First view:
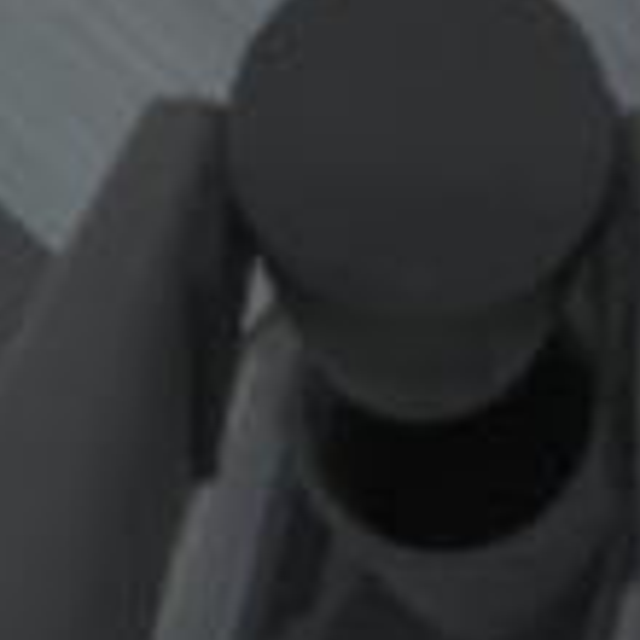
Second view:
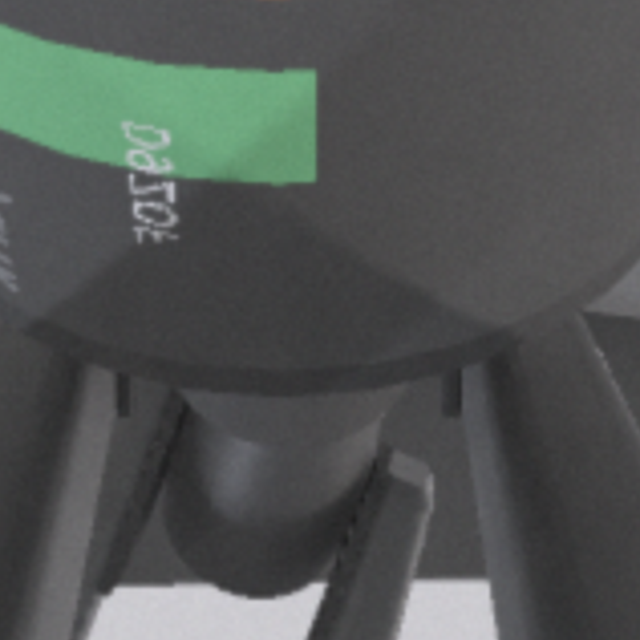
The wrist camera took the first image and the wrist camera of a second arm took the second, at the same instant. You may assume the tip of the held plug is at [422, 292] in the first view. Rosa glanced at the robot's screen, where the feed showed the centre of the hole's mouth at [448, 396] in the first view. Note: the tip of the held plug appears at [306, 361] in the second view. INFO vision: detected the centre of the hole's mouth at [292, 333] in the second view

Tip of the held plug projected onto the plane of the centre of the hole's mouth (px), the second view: [305, 297]
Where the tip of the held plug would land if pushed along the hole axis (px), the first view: [451, 338]
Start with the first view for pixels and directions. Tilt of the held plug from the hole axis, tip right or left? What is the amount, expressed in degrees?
Left, 11°
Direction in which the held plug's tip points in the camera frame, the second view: [0.18, -0.70, -0.70]
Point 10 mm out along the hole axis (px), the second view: [293, 393]
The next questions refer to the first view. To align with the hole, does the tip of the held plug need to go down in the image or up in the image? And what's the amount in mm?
Down, 4 mm
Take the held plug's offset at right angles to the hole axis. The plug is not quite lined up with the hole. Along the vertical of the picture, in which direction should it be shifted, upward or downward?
Downward
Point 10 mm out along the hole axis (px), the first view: [421, 355]
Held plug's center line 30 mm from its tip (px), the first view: [420, 130]
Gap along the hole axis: 11 mm
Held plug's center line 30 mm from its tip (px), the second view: [258, 498]
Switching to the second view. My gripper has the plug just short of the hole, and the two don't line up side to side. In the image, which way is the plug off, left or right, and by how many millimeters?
Right, 1 mm
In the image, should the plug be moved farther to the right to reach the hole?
No
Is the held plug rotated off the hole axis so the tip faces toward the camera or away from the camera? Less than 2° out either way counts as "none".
Toward
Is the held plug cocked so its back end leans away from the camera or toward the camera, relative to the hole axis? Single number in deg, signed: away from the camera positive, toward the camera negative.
3
